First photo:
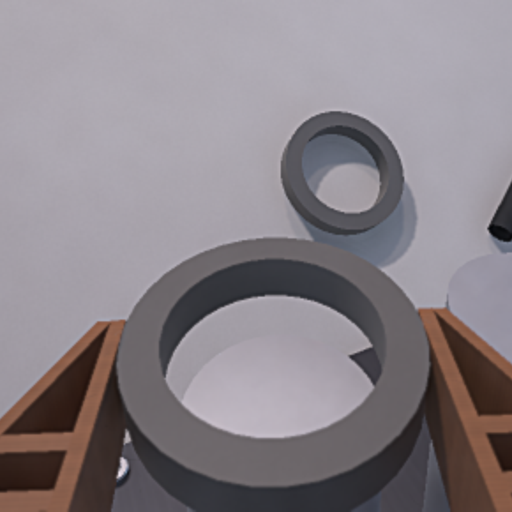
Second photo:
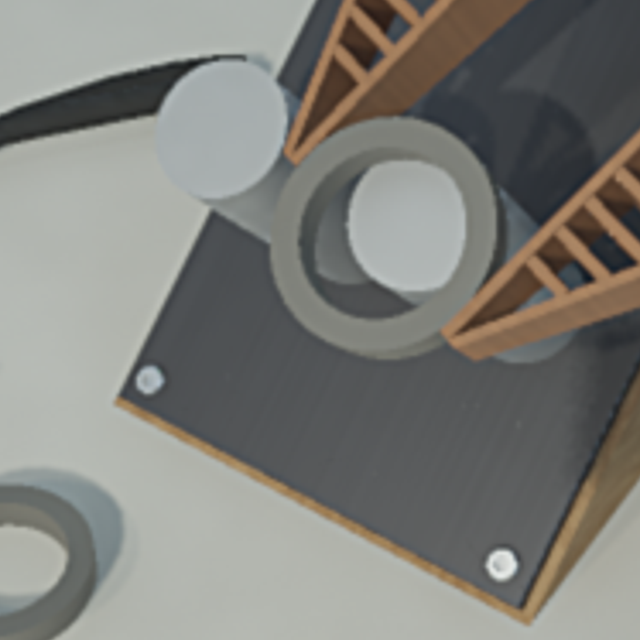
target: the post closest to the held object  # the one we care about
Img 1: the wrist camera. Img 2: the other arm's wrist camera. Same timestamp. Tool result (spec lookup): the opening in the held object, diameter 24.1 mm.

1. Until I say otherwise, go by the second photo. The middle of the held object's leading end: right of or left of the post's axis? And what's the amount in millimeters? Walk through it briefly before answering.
Leading end at (395, 243), post at (419, 216)
Gap along the axis ≈ 0.2 mm
Pushed straight on, it lands at (396, 243)
Its miss has a component of 23.7 px left
Scale that way ≈ 6.86 px/mm
Offset = 23.7 / 6.86 = 3.5 mm
Answer: left, 3.5 mm

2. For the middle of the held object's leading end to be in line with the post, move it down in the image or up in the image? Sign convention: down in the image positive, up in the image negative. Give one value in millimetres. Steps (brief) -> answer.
Leading end at (395, 243), post at (419, 216)
Gap along the axis ≈ 0.2 mm
Pushed straight on, it lands at (396, 243)
Its miss has a component of 25.5 px down in the image
Scale that way ≈ 6.99 px/mm
Offset = 25.5 / 6.99 = 3.6 mm
Answer: -3.6
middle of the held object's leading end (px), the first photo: (273, 373)
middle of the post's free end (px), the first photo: (280, 414)
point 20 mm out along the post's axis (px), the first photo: (275, 258)
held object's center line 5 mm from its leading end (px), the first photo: (272, 339)
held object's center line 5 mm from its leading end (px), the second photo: (383, 234)
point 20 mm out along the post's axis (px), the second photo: (368, 174)
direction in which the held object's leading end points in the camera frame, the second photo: [0.31, 0.20, 0.93]
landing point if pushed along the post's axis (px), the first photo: (273, 374)

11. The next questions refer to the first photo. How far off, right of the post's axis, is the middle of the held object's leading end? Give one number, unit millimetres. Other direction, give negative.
-0.6

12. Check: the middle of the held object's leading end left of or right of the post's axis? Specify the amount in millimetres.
left, 0.6 mm
